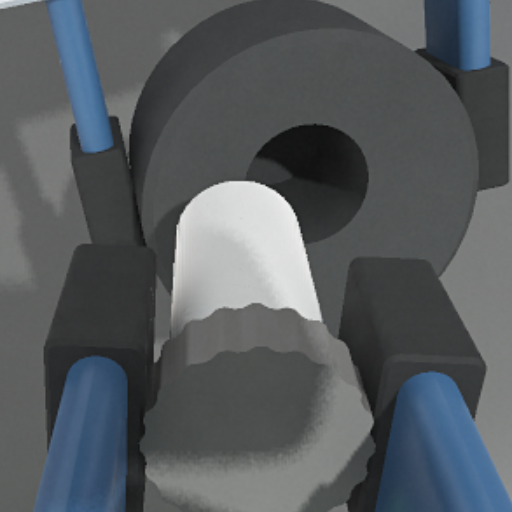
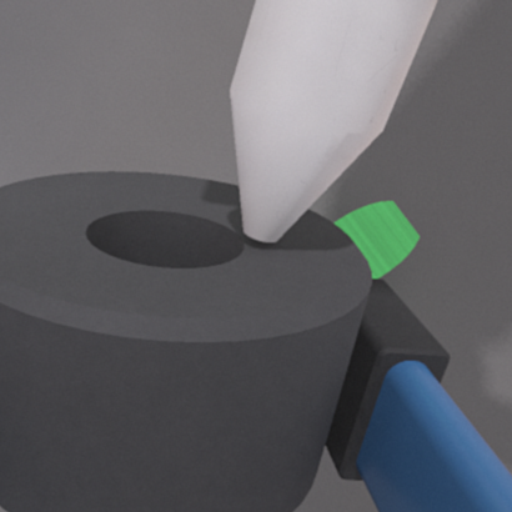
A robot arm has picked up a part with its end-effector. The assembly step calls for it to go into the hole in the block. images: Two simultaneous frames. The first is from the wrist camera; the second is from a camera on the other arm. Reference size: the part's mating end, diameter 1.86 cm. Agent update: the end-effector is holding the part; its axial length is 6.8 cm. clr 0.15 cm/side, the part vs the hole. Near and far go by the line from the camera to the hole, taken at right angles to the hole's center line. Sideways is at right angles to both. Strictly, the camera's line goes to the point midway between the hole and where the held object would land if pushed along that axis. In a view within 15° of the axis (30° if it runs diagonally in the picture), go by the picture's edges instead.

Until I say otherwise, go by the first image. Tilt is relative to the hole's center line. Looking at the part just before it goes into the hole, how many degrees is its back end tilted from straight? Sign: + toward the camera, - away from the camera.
+5°
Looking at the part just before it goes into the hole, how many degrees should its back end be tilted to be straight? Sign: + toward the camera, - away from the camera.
-5°
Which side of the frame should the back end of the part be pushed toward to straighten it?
Right
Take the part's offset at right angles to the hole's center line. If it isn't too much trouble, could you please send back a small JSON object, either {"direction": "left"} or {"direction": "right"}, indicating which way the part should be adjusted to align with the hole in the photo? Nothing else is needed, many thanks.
{"direction": "right"}
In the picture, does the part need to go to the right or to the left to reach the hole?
It needs to go to the right.
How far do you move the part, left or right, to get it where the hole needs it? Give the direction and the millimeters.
11 mm right
